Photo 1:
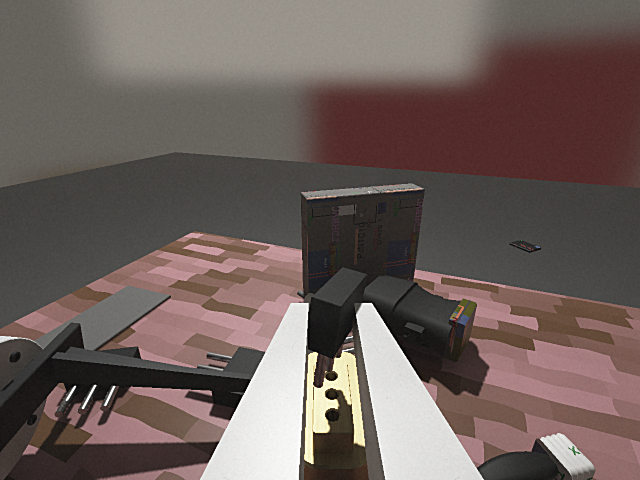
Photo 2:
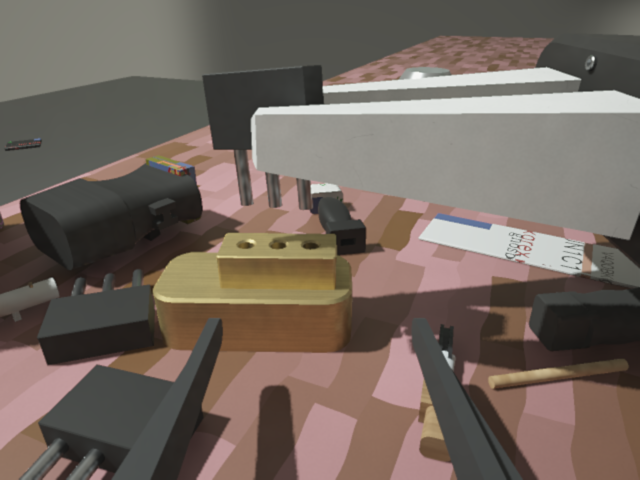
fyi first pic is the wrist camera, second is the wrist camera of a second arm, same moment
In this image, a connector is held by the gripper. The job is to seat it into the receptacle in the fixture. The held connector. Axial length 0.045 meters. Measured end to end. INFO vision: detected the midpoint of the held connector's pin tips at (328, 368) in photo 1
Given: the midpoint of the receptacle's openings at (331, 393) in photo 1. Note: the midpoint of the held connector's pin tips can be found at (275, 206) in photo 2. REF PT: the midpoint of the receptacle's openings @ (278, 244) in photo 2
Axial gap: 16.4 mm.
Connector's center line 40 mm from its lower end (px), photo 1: (340, 295)
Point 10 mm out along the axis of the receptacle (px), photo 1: (332, 378)
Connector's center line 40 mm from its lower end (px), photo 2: (262, 87)
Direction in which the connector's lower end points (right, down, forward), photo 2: [0.08, 0.94, 0.33]
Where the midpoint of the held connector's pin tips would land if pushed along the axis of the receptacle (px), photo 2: (277, 247)
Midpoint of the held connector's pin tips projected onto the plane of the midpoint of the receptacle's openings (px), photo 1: (327, 393)
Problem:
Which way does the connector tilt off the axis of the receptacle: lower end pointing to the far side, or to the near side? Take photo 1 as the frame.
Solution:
Near side
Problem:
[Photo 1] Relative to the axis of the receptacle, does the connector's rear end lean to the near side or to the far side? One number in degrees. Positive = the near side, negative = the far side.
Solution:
-5
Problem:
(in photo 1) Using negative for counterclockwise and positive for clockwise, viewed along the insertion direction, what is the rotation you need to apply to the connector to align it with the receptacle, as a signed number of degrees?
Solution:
-24°
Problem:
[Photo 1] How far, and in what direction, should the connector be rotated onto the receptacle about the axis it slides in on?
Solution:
24 degrees counterclockwise
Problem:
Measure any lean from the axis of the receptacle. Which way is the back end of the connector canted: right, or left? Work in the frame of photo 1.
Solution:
It's canted right.
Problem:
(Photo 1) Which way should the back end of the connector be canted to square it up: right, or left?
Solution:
It should be canted left.
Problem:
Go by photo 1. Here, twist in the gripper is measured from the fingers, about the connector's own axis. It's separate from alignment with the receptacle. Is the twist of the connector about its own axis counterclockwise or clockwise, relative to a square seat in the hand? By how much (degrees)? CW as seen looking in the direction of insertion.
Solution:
Clockwise, 23 degrees
